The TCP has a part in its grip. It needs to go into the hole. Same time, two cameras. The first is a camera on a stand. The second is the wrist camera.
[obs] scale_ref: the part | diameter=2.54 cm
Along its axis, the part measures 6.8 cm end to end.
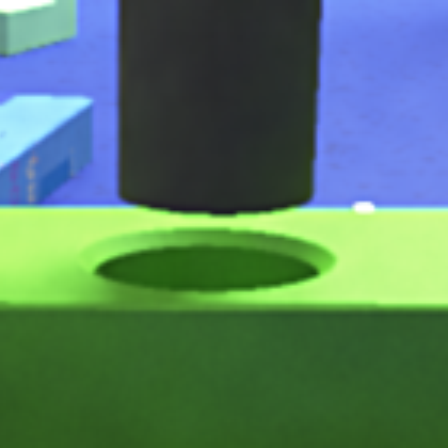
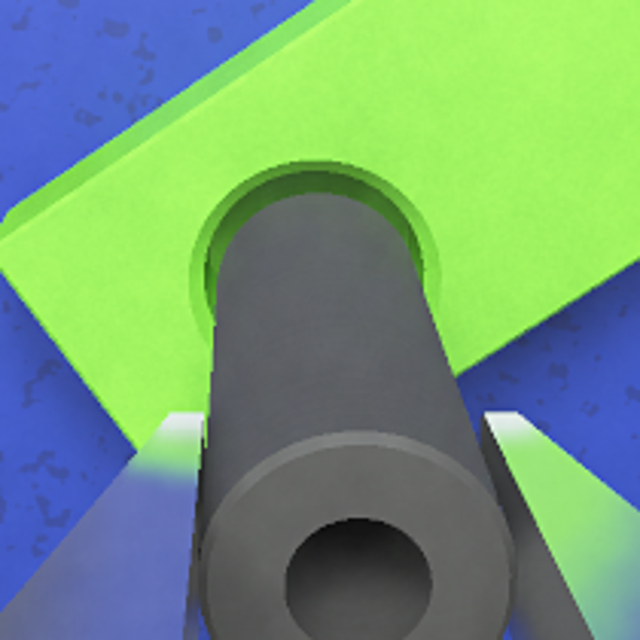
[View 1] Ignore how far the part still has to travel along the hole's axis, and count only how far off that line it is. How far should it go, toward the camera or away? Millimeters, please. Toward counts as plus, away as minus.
+1.6 mm
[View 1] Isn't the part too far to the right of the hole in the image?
Yes
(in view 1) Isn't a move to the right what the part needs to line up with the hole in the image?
No
